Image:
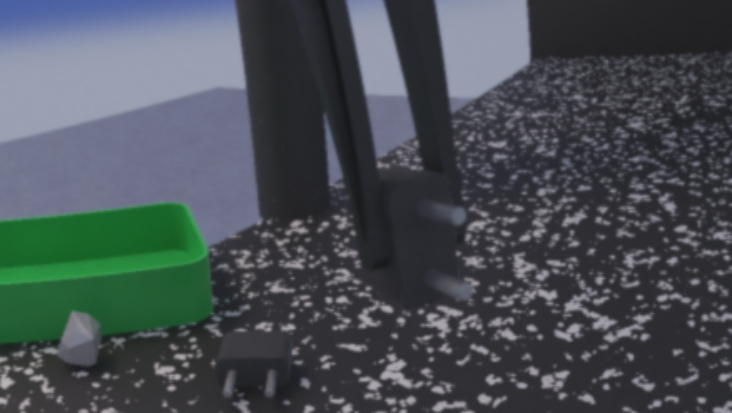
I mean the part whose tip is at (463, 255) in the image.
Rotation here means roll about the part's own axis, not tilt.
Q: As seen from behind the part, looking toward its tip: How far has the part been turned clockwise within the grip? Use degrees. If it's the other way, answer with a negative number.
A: 1
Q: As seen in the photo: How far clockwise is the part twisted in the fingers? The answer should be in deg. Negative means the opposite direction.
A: -1
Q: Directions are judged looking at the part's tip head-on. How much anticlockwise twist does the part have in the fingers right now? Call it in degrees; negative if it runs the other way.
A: 1
